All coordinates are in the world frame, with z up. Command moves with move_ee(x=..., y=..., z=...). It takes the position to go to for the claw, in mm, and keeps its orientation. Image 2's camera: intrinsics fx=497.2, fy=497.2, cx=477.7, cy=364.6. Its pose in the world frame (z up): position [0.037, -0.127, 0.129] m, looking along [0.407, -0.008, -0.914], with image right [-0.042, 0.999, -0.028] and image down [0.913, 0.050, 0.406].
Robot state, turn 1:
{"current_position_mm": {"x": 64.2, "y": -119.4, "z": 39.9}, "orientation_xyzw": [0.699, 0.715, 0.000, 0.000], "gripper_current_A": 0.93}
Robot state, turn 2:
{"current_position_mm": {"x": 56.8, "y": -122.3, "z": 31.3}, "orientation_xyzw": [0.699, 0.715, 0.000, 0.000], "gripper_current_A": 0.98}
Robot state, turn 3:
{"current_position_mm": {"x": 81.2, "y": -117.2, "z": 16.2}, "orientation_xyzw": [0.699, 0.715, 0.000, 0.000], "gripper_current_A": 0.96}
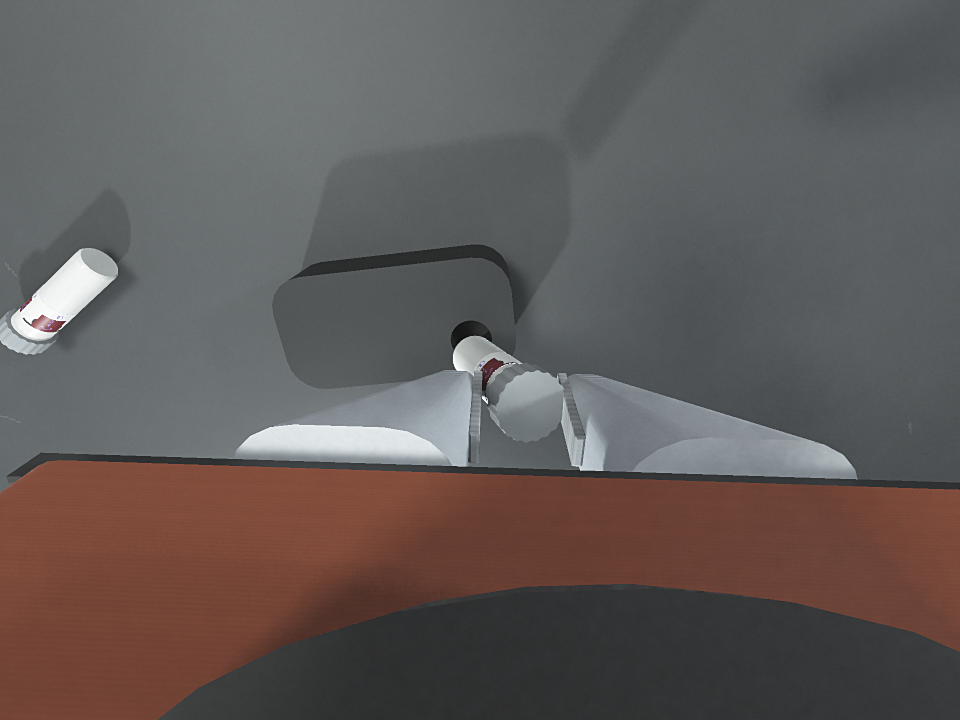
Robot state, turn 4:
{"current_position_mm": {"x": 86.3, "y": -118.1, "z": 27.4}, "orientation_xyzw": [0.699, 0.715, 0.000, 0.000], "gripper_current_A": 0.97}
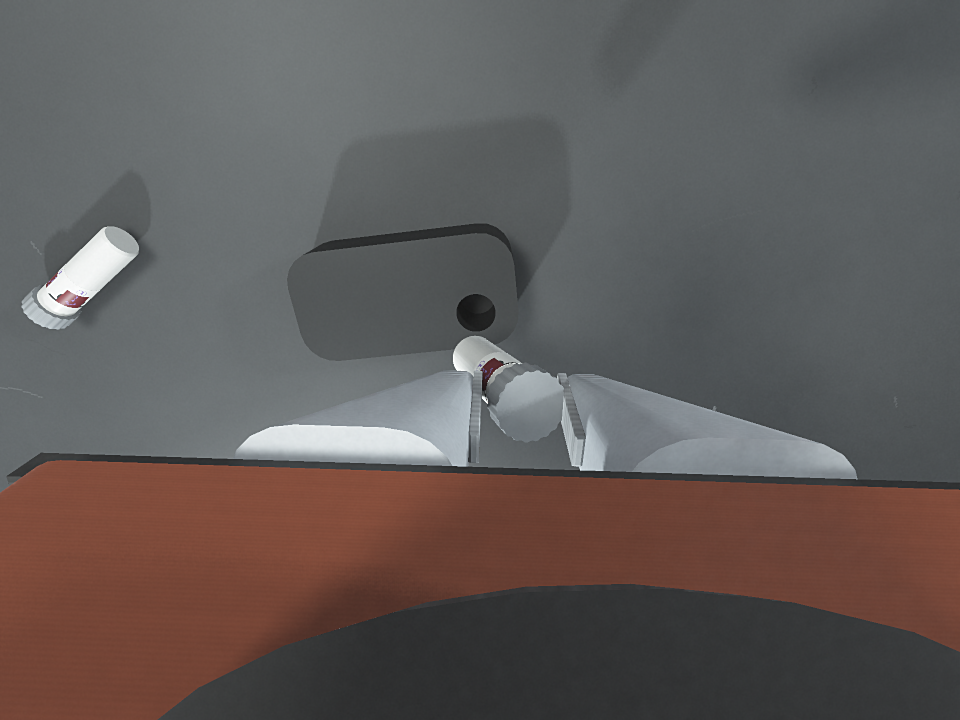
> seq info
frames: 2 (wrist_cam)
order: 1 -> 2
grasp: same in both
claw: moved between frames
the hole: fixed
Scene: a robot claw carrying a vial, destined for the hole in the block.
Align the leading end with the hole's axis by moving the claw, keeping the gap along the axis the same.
move_ee(x=81.8, y=-118.3, z=27.4)
